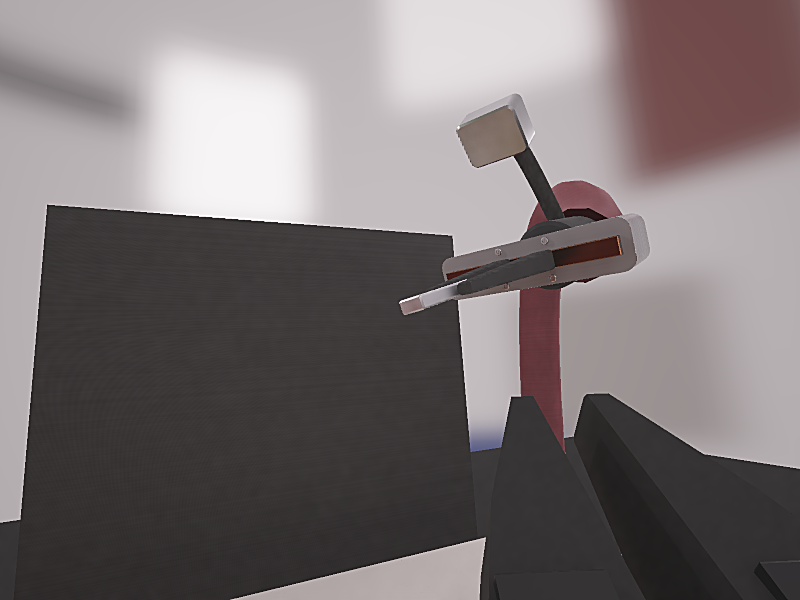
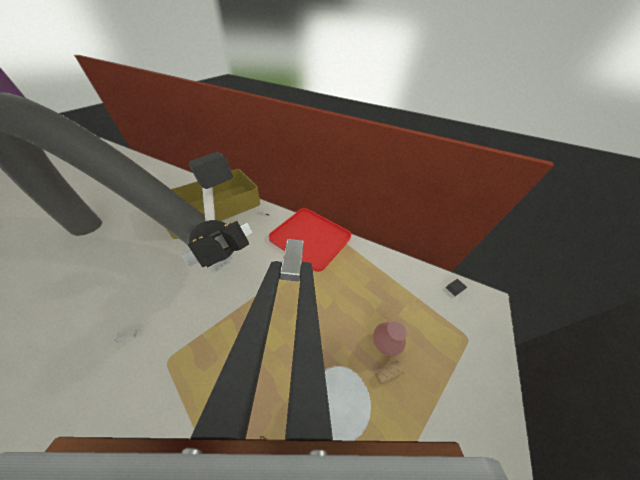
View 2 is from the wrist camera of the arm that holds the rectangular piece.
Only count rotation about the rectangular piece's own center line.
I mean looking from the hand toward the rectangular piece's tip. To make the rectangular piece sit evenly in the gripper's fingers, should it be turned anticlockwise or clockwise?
Anticlockwise
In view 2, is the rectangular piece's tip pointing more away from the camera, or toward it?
Away
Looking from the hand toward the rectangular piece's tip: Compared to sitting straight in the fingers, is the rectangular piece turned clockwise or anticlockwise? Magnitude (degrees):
Clockwise, 6.0 degrees
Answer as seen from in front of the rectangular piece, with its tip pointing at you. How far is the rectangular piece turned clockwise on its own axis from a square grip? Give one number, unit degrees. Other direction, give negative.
-6.0
